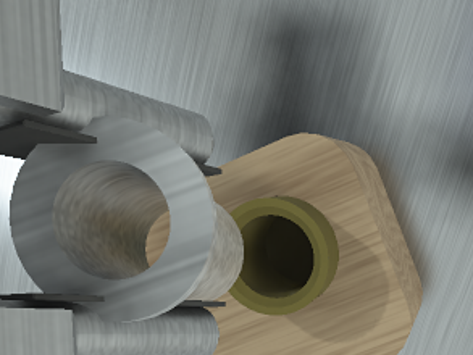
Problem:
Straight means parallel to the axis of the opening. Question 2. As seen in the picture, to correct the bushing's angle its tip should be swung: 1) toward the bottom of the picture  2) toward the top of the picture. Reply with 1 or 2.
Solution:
2
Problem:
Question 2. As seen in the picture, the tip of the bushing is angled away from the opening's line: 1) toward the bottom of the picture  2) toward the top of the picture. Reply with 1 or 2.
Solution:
1
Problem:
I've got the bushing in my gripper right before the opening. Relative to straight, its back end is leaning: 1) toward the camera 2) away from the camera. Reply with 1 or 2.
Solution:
1
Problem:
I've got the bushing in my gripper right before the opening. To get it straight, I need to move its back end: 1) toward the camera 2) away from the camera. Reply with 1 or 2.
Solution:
2
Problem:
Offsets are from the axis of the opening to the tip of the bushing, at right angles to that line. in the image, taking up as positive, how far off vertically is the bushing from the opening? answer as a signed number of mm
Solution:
+5.7 mm
